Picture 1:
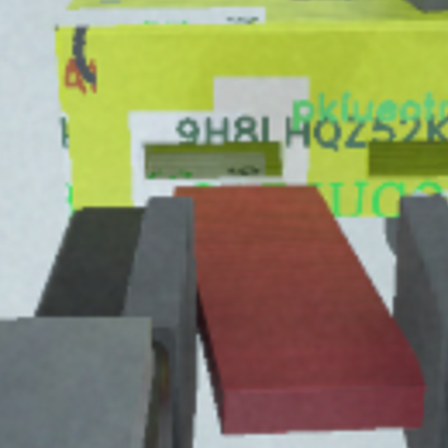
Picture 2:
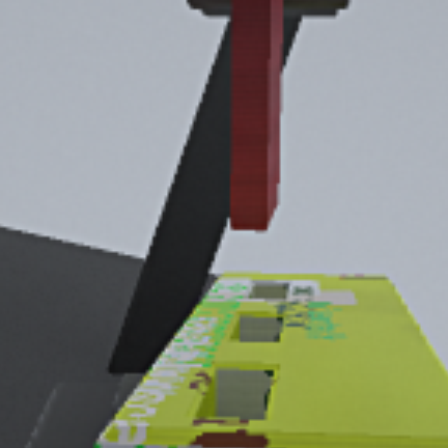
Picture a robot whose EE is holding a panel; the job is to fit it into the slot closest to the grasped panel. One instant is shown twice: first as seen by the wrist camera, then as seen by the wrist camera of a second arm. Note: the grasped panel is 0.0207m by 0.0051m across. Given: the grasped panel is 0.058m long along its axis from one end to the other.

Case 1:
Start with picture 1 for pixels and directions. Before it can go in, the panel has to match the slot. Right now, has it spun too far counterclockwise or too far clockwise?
clockwise
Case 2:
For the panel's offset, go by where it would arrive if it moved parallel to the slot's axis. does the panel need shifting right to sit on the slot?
no
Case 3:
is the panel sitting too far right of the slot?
yes
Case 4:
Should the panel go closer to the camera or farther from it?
Closer
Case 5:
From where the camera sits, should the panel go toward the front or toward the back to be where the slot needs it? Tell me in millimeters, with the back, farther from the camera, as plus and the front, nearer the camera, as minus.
-2 mm
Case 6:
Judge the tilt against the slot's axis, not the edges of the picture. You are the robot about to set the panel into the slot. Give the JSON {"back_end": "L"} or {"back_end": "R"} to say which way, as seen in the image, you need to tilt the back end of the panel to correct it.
{"back_end": "L"}
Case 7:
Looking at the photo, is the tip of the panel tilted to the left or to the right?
To the left.
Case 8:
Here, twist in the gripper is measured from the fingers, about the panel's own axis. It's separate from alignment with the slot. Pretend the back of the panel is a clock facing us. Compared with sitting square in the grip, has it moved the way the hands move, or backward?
It has moved the way the hands move, 3°.
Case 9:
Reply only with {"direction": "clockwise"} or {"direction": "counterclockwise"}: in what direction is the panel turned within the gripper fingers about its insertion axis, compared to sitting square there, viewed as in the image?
{"direction": "clockwise"}
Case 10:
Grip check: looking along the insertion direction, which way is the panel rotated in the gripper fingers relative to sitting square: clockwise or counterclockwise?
Clockwise
